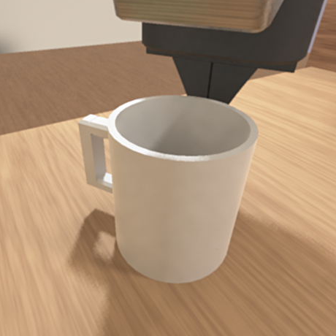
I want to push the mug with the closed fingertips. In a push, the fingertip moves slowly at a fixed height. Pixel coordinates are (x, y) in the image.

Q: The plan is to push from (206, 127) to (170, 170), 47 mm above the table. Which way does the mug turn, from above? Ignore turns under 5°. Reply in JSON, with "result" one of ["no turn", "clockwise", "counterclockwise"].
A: {"result": "no turn"}
